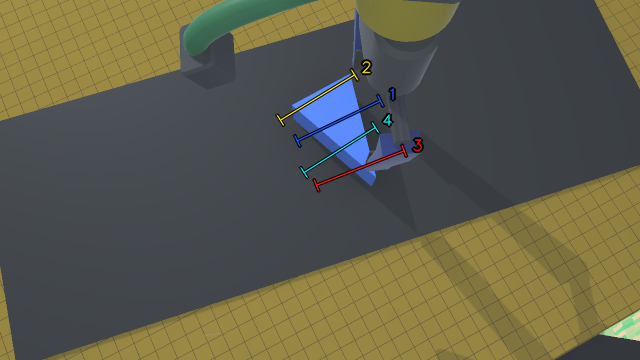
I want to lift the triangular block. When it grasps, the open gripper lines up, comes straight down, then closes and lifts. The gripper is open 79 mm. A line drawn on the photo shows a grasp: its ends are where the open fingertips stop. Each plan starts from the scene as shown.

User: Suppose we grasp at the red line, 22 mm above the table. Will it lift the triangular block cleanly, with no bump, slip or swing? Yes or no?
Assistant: Yes

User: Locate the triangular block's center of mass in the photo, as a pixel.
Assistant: (338, 124)

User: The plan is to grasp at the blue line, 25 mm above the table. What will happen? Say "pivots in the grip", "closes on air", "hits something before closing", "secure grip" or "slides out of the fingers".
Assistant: secure grip
